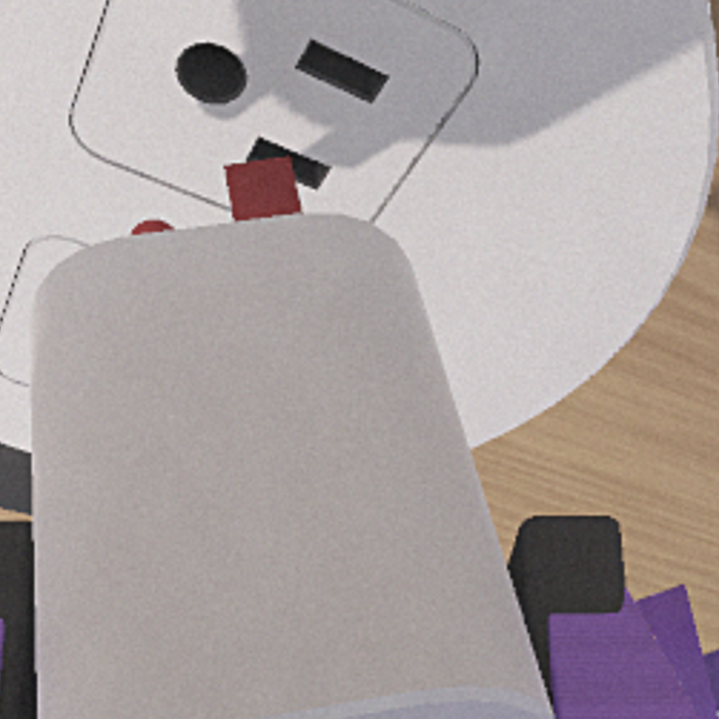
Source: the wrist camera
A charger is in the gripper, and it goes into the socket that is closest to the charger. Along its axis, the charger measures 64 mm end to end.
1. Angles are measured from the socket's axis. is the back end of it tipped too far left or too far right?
right

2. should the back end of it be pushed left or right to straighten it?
left

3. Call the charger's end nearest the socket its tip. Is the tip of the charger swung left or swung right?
It's swung left.

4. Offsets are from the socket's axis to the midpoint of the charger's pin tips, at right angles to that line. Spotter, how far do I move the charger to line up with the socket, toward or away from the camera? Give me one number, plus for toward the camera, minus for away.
+6.7 mm

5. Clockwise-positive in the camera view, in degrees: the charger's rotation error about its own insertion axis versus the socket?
-28°

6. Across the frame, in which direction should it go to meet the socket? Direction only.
right

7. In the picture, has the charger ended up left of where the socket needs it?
Yes

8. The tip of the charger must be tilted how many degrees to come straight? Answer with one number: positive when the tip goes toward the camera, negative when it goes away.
+10°

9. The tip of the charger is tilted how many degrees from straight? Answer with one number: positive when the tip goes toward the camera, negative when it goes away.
-10°

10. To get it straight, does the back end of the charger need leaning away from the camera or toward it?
Away from the camera
